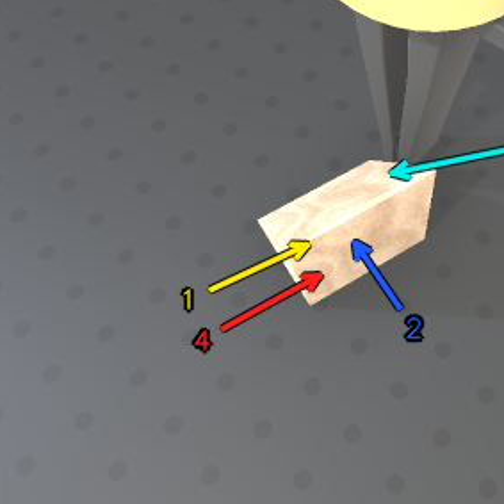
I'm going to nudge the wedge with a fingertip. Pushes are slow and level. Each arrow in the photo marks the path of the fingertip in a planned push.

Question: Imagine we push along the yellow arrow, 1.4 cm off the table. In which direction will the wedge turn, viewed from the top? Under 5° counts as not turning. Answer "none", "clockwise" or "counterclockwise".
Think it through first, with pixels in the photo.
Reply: The push goes from [211, 289] to [307, 244].
In the photo, it goes mostly right.
The center of mass is at [346, 223]. Projected to the push's height, it's at [347, 227].
The push's line passes through the center of mass.
Pushing right, through the center of mass, slides it with almost no turn.
Answer: none
